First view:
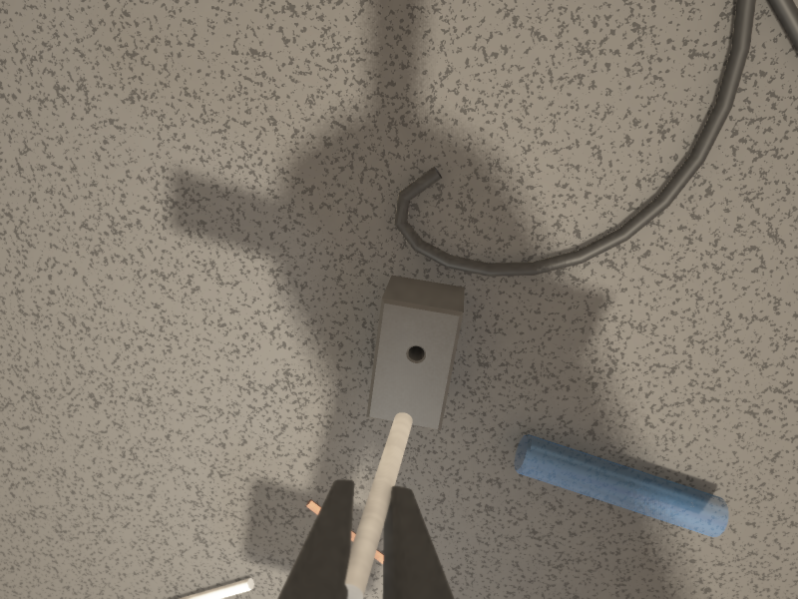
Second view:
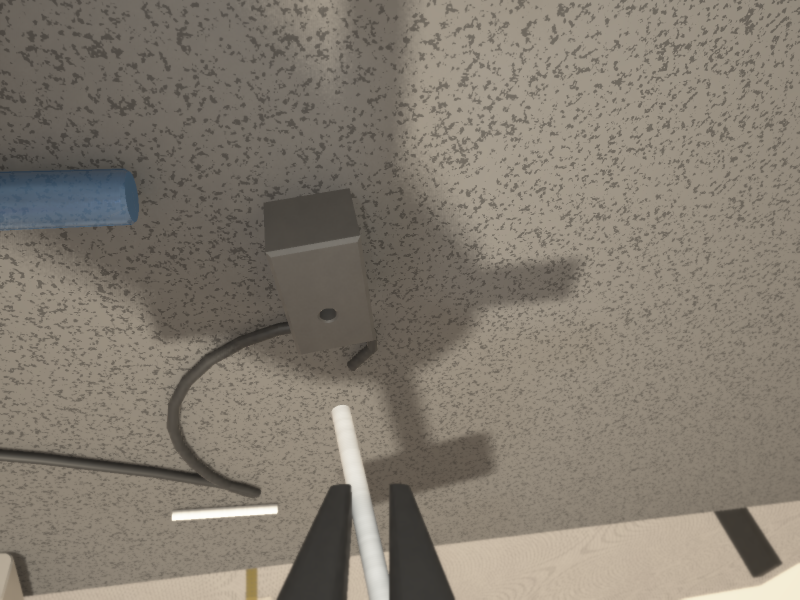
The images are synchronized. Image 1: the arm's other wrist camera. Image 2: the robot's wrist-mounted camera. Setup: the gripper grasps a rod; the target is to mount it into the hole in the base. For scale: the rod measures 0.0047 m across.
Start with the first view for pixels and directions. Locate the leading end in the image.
(403, 420)
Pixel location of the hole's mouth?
(416, 354)
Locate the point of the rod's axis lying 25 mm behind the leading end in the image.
(381, 490)
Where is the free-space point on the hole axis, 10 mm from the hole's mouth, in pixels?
(412, 369)
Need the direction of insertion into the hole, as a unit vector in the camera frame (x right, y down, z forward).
[0.12, -0.36, 0.93]
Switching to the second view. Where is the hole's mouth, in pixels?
(328, 315)
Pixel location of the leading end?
(340, 411)
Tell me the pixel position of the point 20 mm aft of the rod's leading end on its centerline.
(356, 481)
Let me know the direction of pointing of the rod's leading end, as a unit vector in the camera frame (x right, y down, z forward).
[-0.25, -0.64, 0.73]
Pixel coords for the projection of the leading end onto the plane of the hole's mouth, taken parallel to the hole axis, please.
(326, 312)
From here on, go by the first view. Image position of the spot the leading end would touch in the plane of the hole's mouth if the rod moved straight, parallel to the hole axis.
(416, 358)
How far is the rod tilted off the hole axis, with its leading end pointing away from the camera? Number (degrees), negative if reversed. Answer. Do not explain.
-4
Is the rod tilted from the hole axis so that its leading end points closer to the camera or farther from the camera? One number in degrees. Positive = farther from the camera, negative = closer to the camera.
-4
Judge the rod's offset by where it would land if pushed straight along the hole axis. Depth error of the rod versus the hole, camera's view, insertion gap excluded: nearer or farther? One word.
farther
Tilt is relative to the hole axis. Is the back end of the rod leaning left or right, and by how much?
Left, 3°
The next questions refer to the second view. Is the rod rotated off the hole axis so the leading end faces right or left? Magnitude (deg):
3° left
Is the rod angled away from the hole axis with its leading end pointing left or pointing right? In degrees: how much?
3° left
